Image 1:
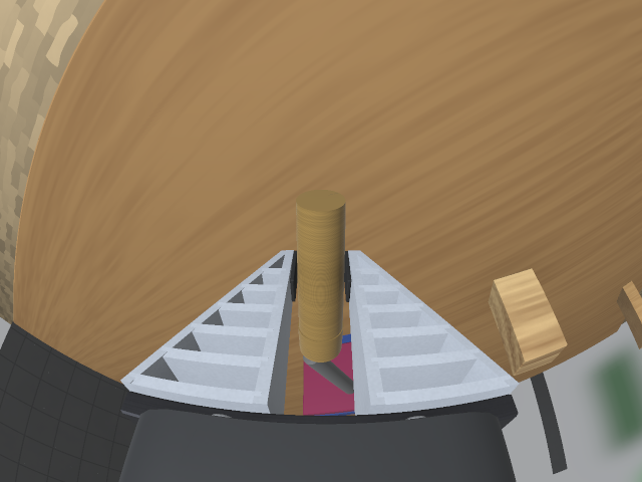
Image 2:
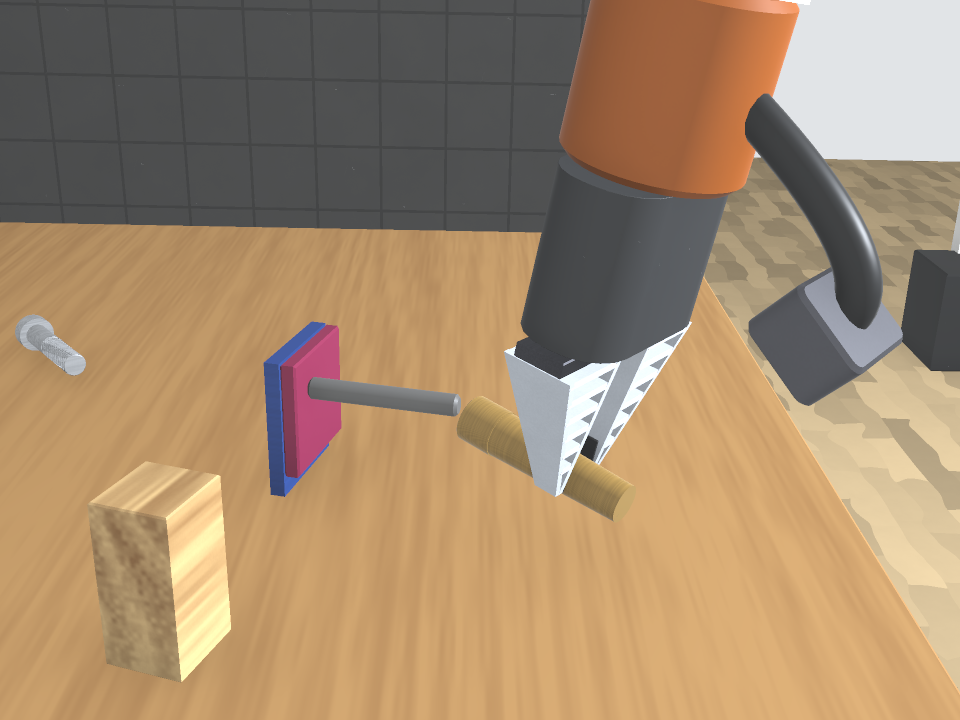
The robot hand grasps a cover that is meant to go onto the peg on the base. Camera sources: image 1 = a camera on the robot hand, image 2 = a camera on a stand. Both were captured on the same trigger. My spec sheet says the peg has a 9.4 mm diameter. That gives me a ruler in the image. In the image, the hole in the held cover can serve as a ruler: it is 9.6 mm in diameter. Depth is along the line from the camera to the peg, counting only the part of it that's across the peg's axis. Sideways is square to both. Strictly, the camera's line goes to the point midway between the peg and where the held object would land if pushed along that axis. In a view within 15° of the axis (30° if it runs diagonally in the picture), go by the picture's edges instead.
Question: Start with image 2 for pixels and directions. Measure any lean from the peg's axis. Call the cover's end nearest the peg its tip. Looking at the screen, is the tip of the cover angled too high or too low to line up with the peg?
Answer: Too high

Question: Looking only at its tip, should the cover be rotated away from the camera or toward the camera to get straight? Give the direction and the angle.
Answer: Toward the camera, 16.4°

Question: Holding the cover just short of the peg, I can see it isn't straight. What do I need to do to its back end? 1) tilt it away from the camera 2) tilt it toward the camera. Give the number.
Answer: 1

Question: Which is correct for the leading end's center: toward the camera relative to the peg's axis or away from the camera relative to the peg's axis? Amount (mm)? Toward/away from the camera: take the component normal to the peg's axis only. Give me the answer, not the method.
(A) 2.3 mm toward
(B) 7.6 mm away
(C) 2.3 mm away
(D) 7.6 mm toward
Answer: D
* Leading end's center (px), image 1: [320, 345]
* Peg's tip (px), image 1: [310, 355]
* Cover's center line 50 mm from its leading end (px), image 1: [320, 260]
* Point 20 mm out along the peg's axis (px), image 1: [291, 338]
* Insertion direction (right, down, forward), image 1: [0.40, 0.65, 0.64]
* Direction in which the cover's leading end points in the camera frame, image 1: [0.01, 0.84, 0.55]
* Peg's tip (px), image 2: [459, 405]
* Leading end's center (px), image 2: [471, 417]
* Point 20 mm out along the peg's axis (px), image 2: [506, 411]
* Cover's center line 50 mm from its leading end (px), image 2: [573, 474]
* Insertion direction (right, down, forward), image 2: [-0.97, -0.11, 0.22]
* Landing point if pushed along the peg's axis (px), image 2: [453, 415]
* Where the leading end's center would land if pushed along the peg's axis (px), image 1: [326, 351]
